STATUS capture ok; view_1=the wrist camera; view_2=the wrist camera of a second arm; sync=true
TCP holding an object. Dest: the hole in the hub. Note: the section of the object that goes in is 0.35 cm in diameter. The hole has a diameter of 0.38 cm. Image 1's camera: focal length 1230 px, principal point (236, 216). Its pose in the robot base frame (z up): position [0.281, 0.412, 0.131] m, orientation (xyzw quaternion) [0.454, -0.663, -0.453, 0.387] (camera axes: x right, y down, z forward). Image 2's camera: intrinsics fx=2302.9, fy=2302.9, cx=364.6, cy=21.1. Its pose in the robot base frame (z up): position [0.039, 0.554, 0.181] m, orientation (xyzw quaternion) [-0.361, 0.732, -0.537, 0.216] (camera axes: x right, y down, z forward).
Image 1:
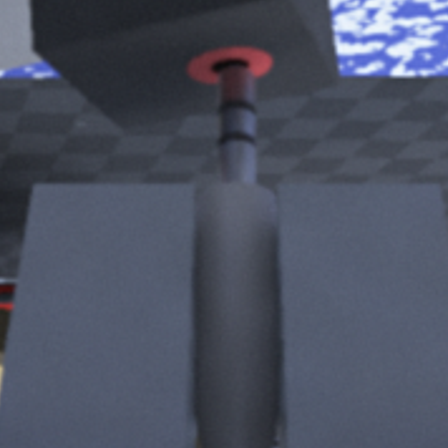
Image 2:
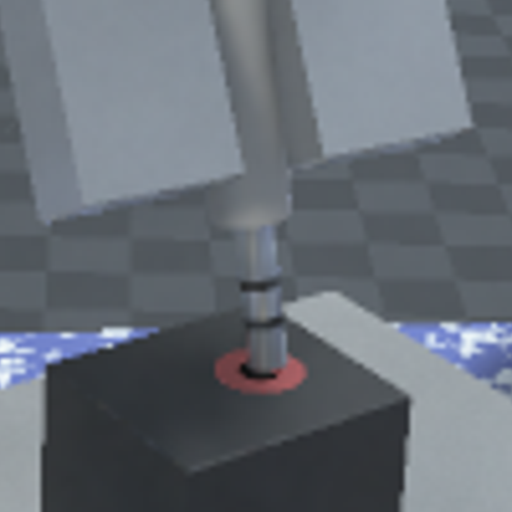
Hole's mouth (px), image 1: (229, 65)
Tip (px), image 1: (236, 72)
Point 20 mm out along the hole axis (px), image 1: (251, 270)
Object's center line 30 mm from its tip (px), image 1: (236, 369)
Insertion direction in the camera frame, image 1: [-0.10, -0.95, 0.29]
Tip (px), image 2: (269, 369)
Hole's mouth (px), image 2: (259, 370)
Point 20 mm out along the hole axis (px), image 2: (272, 161)
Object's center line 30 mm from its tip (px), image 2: (231, 36)
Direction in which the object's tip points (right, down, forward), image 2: [0.10, 0.98, 0.19]
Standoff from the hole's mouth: 0 mm
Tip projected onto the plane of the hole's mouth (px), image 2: (269, 373)
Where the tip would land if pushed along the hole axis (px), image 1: (236, 68)
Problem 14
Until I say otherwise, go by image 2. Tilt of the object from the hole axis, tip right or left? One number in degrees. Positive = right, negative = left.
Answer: 10
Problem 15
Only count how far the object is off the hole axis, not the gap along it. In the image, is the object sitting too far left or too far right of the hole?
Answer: Right
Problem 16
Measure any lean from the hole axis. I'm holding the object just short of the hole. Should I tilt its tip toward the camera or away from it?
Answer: Away from the camera.
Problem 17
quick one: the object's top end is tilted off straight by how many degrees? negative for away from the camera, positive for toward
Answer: -8°
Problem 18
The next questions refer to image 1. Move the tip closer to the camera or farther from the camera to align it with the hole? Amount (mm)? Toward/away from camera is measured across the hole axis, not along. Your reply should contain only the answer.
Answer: Closer, 1 mm
